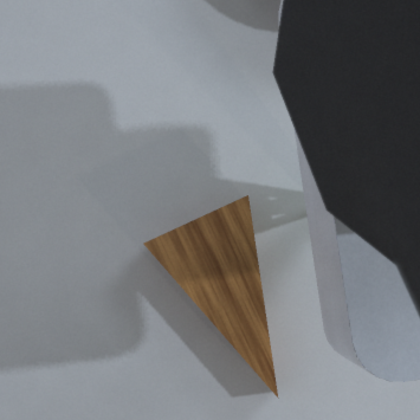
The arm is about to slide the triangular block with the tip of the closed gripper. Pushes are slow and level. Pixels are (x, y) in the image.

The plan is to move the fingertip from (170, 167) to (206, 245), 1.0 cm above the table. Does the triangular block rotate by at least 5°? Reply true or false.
false
